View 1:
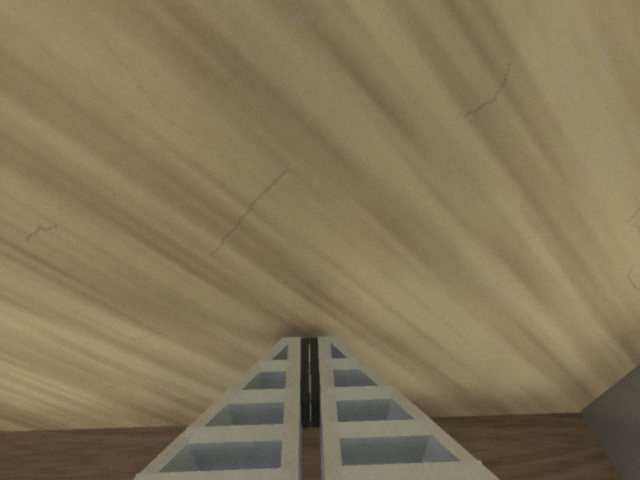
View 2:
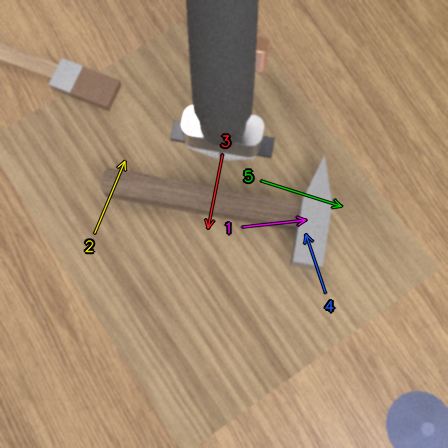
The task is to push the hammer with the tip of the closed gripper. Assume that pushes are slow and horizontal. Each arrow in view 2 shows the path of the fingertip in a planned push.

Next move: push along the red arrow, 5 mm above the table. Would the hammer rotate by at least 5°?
Yes.

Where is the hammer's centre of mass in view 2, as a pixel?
[300, 220]
